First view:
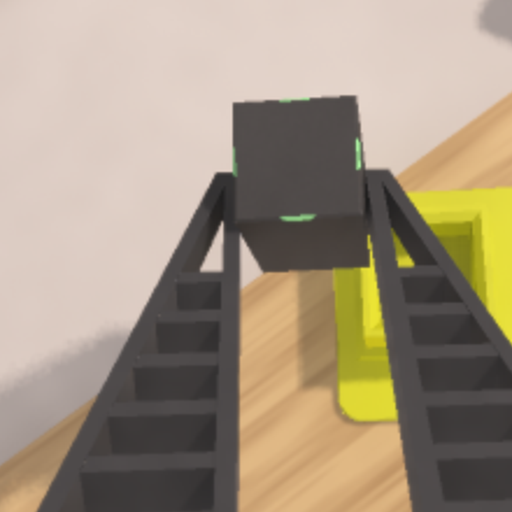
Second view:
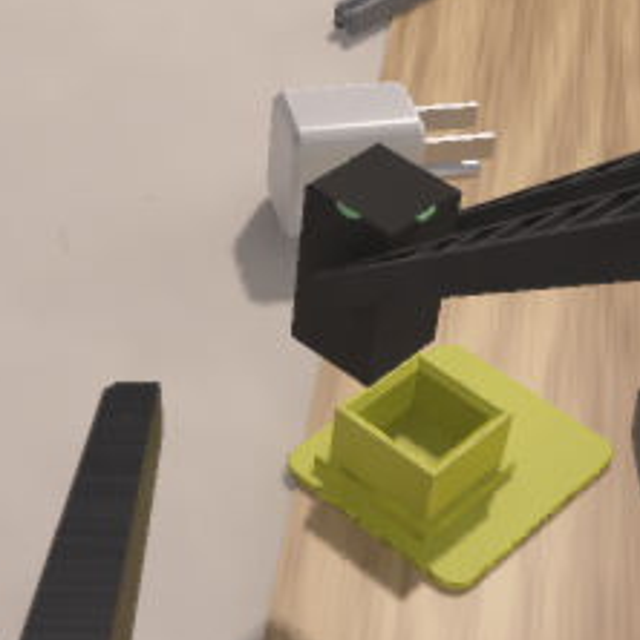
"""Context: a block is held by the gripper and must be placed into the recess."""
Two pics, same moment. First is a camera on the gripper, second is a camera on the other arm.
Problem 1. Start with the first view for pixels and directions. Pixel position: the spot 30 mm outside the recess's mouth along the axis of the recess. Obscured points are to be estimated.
(428, 229)

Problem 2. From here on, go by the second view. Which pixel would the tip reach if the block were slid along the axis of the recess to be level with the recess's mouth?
(347, 449)

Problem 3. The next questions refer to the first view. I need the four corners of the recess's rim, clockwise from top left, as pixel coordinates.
(374, 223), (472, 219), (479, 316), (379, 320)

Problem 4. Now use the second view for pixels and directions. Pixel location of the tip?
(362, 339)

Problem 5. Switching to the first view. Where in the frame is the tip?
(314, 218)

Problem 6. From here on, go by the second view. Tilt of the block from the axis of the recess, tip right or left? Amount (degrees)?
0 degrees

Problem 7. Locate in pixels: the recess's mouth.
(425, 410)

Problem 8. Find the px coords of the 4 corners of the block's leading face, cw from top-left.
(293, 337), (358, 294), (430, 341), (367, 387)

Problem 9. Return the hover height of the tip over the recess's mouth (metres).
0.0281

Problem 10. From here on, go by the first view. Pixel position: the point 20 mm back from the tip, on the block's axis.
(304, 184)

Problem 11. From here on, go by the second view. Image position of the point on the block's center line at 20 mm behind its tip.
(375, 251)

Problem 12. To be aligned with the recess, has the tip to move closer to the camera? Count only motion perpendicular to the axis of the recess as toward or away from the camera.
No

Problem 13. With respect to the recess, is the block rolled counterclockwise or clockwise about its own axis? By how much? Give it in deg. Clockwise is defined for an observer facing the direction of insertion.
0 degrees

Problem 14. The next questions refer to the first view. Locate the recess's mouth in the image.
(426, 269)

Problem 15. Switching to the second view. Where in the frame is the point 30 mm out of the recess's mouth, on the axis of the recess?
(447, 293)

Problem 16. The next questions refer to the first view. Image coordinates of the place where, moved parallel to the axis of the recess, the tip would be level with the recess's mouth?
(326, 256)
